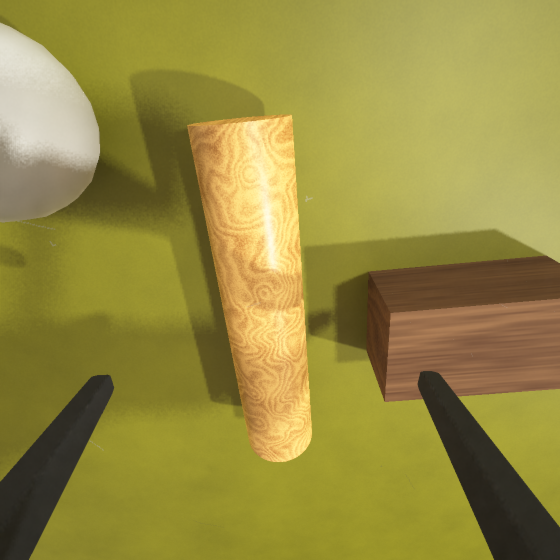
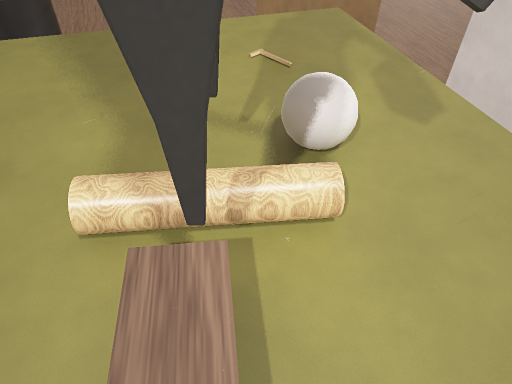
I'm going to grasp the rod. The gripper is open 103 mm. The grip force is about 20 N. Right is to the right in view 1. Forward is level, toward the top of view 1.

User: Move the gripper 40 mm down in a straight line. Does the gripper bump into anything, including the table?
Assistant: Yes.
